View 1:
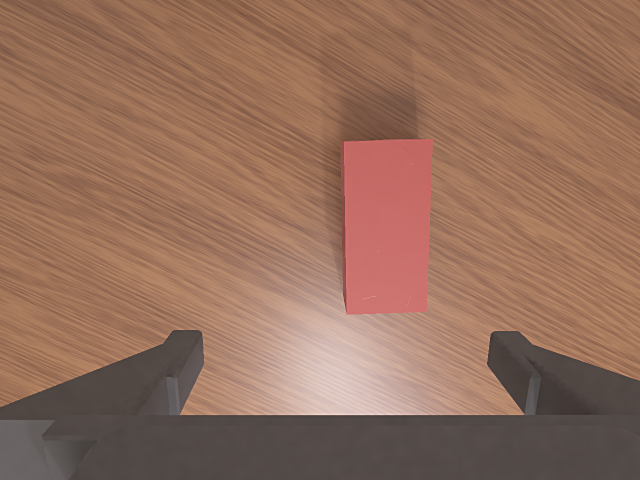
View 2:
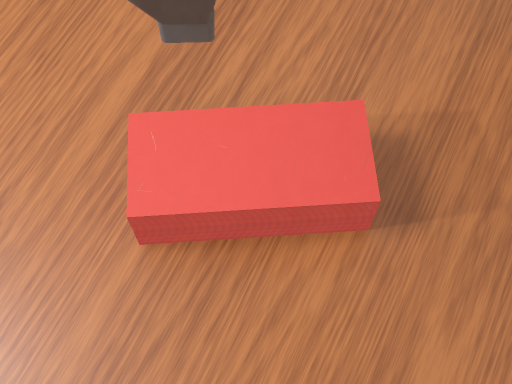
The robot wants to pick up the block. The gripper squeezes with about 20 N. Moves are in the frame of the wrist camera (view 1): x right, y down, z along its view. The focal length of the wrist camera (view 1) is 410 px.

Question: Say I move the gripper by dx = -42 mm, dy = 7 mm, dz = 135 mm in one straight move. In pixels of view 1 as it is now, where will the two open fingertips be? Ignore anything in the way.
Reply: (197, 301) and (330, 302)

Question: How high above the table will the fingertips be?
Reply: -10 mm

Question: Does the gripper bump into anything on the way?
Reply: Yes.
